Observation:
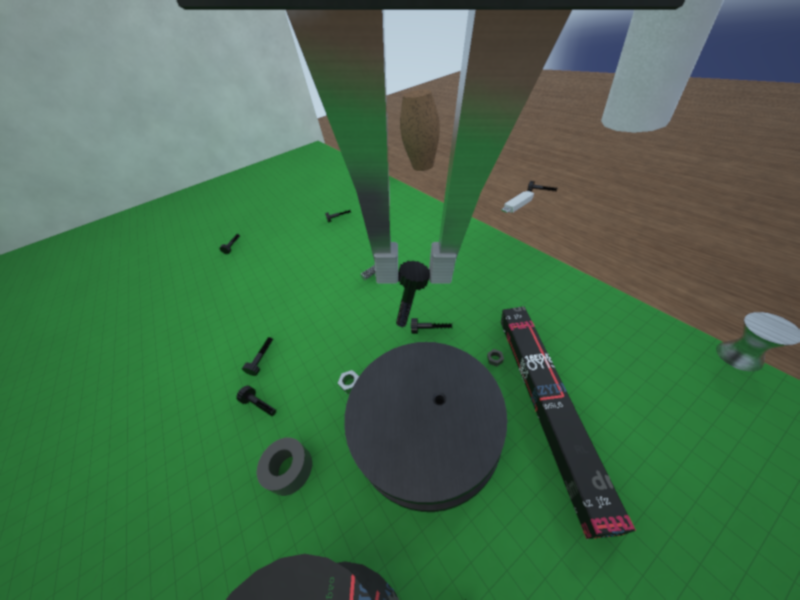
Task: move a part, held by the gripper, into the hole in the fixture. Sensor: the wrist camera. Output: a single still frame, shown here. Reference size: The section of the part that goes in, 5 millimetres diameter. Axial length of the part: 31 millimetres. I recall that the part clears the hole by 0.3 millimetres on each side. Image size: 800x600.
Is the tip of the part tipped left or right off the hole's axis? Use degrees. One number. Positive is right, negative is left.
-17
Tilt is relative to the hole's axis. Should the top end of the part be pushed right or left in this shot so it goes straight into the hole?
Left.
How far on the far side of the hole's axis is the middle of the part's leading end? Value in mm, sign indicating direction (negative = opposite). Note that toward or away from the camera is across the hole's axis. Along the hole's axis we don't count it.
9.0
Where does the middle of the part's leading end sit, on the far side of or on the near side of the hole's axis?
Far side
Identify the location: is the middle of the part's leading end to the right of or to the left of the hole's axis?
Left
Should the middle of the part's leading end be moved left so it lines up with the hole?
No
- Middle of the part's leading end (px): (401, 323)
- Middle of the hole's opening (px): (439, 398)
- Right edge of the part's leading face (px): (406, 323)
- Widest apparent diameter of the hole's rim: 10 px
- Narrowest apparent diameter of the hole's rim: 9 px
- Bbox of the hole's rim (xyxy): [434, 394, 444, 403]
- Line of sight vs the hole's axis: 26°
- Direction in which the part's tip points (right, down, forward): [-0.16, 0.69, 0.71]
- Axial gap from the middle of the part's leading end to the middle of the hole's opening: 58.7 mm
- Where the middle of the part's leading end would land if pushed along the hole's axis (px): (415, 387)
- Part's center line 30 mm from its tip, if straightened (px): (390, 271)
